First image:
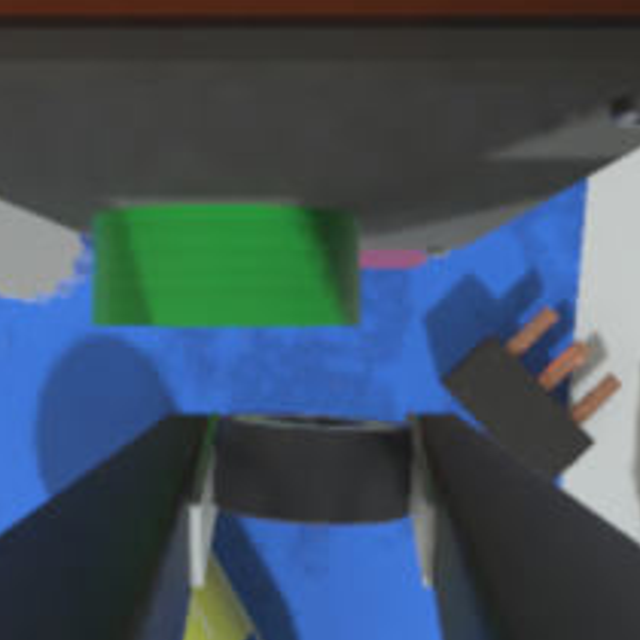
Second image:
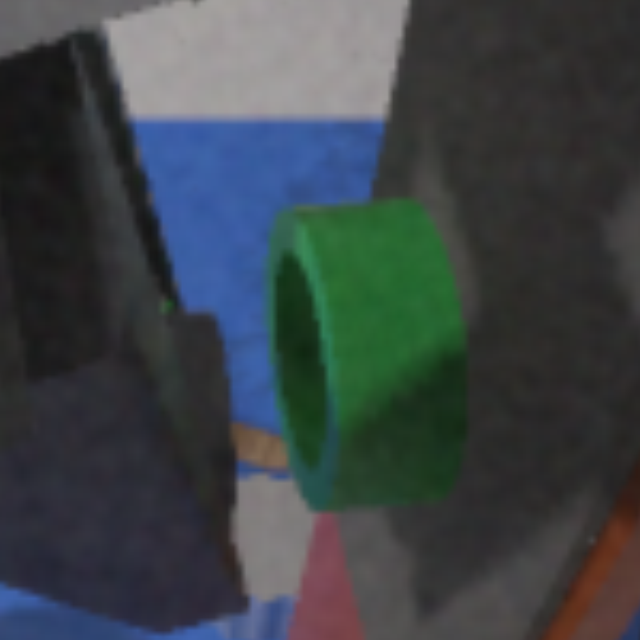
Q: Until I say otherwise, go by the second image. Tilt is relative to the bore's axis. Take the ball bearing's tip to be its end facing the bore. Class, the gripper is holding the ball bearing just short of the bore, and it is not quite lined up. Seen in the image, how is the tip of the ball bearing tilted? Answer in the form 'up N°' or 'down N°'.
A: down 3°

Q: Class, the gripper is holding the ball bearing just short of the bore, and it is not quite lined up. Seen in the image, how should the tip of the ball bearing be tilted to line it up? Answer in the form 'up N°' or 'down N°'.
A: up 3°

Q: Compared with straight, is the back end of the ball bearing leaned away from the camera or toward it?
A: Away from the camera

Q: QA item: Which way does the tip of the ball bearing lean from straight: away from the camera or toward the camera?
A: The tip leans 2° toward the camera.

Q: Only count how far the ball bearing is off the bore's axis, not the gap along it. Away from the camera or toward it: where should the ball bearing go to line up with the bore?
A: Away from it

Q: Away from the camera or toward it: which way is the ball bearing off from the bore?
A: toward

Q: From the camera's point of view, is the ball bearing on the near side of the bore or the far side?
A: The near side.

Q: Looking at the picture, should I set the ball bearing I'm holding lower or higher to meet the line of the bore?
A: higher

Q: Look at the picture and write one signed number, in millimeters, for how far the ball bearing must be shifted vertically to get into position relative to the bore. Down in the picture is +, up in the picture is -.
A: -5.6 mm

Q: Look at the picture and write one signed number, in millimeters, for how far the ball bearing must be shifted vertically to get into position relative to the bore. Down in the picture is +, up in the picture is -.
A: -5.6 mm
